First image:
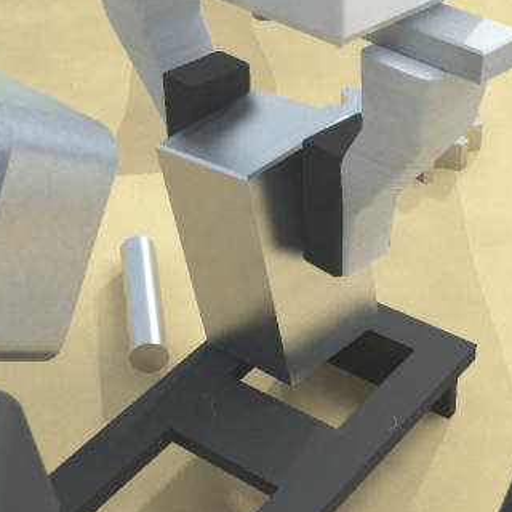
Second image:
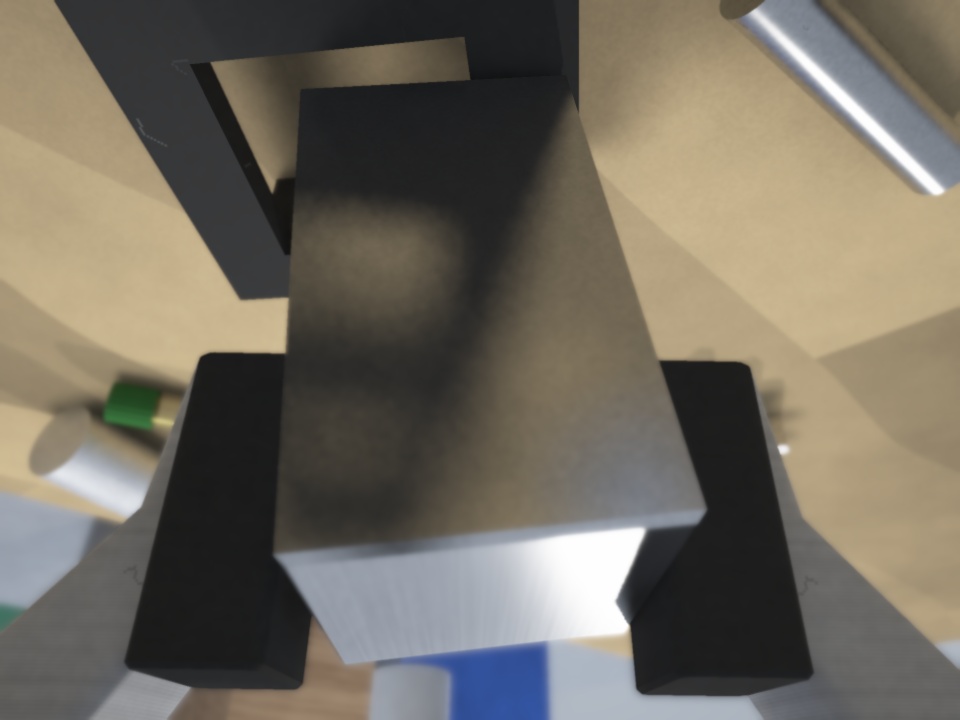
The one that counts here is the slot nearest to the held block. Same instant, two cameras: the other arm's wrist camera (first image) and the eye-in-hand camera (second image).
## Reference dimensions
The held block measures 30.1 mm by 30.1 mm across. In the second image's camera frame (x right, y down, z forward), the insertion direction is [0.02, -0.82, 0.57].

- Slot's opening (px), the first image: (322, 362)
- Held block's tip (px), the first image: (293, 333)
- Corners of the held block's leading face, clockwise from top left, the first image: (212, 344), (294, 287), (375, 323), (292, 386)
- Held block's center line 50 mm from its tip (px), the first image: (255, 150)
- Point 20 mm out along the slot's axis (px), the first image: (318, 297)
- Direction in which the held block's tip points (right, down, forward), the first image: [0.17, 0.76, 0.63]
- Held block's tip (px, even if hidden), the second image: (439, 182)
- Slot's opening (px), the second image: (360, 163)
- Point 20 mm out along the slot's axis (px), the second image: (339, 278)
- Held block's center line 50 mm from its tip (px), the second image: (483, 550)
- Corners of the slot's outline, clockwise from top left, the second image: (189, 64), (464, 36), (493, 241), (284, 255)
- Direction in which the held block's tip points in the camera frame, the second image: [-0.11, -0.81, 0.58]
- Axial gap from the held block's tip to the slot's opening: 2.3 mm
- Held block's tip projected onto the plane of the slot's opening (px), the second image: (440, 170)
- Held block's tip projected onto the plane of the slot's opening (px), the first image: (293, 341)

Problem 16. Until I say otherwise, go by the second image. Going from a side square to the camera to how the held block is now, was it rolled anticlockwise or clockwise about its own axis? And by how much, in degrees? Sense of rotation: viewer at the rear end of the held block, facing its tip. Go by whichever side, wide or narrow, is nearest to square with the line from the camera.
Clockwise, 4 degrees

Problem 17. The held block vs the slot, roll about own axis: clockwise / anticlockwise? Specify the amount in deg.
Clockwise, 8 degrees

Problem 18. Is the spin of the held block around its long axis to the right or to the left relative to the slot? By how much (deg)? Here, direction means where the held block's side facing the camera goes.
Right, 8 degrees

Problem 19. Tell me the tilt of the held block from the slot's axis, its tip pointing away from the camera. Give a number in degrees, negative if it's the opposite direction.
2

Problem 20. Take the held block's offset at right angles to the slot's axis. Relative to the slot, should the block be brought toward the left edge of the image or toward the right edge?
It should be brought toward the left edge.

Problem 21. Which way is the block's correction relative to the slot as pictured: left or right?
Left

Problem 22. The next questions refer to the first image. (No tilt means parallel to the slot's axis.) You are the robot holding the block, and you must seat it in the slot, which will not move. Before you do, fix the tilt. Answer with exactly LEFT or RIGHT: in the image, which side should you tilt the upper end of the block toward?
RIGHT
